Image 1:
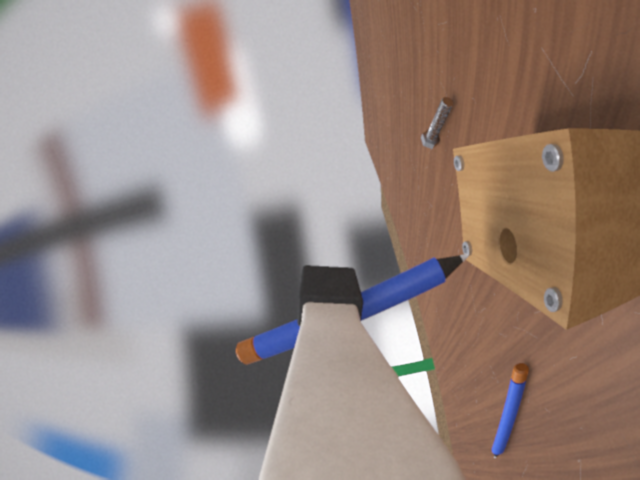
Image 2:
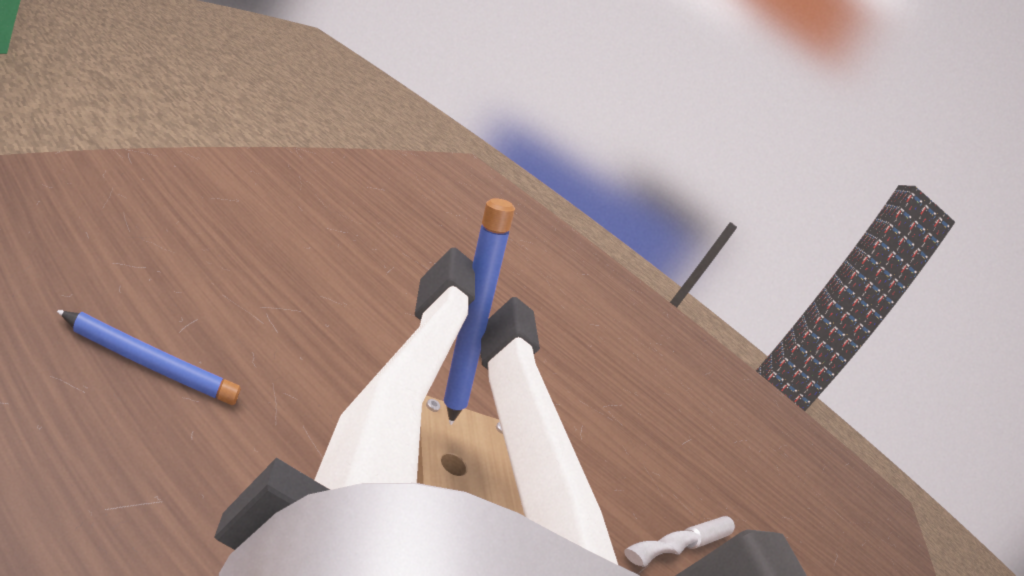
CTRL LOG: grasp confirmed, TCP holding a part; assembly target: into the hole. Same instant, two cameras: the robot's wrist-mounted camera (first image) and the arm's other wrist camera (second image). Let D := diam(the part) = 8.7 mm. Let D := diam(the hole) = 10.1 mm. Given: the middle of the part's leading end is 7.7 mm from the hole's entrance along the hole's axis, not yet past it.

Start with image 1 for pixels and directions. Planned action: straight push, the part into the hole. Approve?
Not yet. Swing the part's rear end 15° up in the image and 9° toward the camera, pivoting on its leading end. Move the part 13 mm toward the camera. Then push it straight in.
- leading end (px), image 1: x=468, y=255
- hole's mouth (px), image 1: x=507, y=246
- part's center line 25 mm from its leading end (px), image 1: x=398, y=289
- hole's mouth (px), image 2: x=454, y=464
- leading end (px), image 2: x=450, y=424
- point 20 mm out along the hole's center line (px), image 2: x=481, y=428
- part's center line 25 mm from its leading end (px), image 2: x=463, y=369
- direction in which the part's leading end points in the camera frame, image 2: [-0.22, 0.88, 0.43]
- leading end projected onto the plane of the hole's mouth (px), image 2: x=441, y=437
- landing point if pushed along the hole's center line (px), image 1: x=488, y=250
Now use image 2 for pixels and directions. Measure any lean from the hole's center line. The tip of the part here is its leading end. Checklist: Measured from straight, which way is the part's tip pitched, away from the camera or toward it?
The tip is pitched 6° away from the camera.
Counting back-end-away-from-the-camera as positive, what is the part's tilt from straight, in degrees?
-6 degrees
